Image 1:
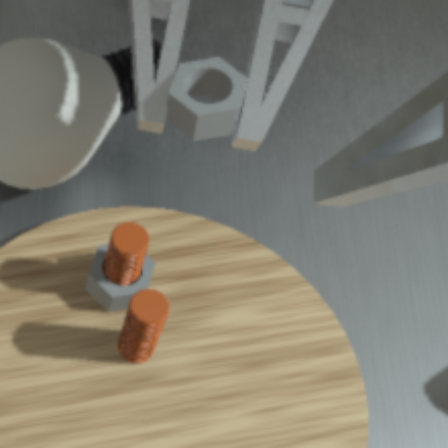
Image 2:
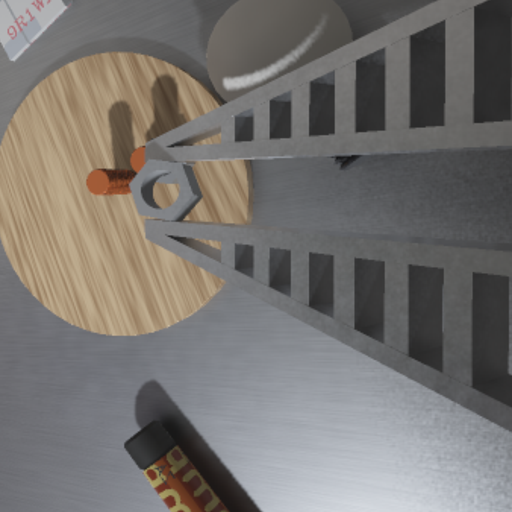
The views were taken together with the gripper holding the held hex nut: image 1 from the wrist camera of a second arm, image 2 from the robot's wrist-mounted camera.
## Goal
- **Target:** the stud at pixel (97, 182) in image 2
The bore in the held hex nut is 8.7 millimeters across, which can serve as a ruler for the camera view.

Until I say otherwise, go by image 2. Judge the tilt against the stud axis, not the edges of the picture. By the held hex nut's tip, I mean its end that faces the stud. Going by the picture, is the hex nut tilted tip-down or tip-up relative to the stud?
tip-down

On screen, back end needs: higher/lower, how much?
Lower, 5.5°

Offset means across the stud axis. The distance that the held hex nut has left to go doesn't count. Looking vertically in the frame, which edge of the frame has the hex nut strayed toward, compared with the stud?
The bottom edge

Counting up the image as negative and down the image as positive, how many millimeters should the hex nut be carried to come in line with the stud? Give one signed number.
-3.0 mm

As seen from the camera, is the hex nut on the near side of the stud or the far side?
near
